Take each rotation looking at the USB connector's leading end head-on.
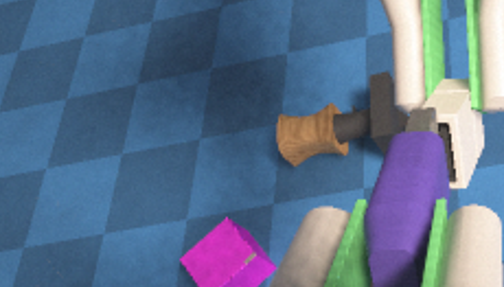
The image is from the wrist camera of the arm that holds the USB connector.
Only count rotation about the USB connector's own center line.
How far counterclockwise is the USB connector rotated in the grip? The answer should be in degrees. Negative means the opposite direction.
-4.0
